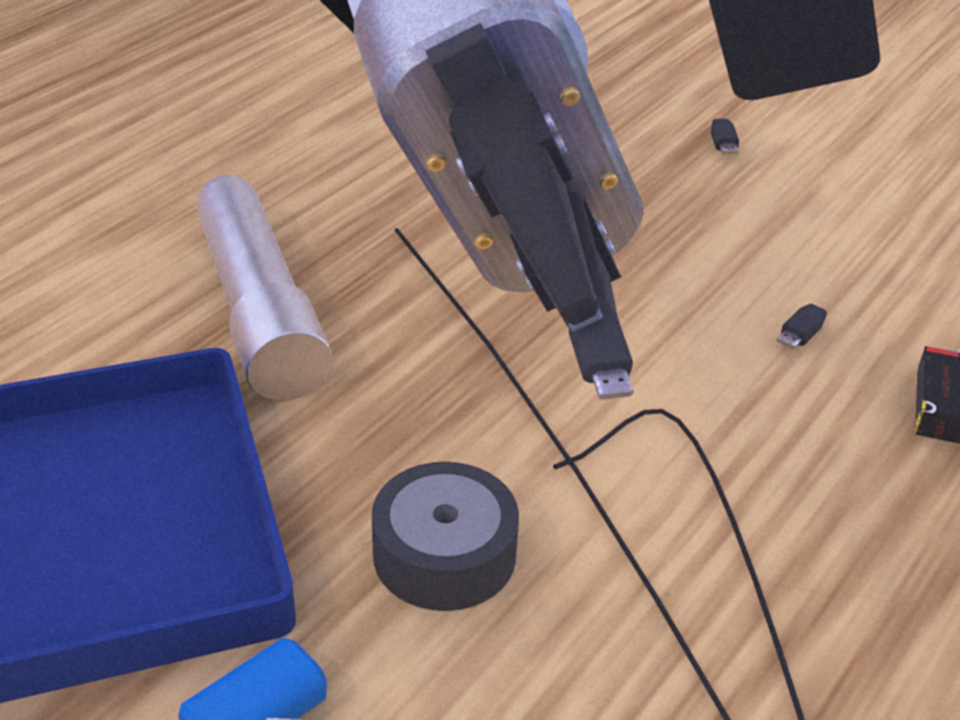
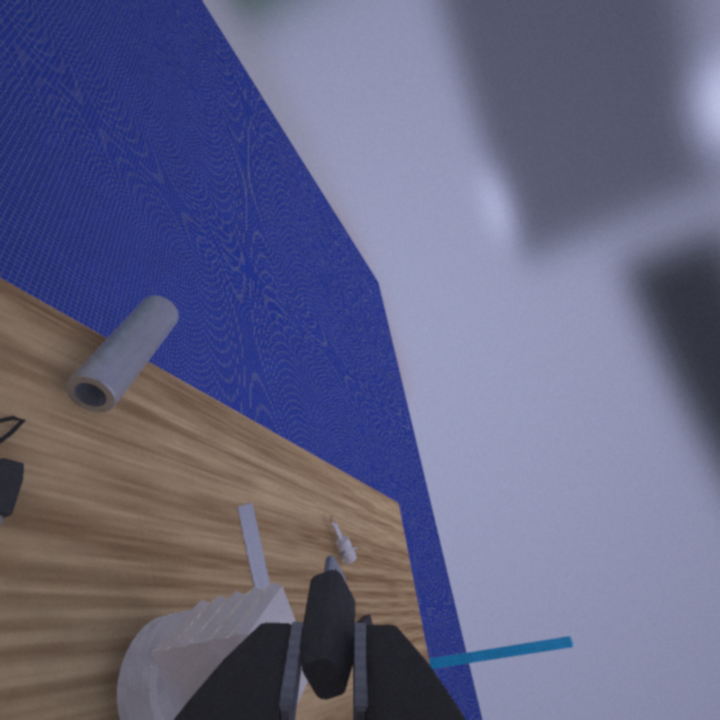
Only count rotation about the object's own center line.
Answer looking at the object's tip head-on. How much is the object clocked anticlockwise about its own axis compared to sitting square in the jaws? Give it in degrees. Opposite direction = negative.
-26
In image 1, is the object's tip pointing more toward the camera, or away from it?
toward
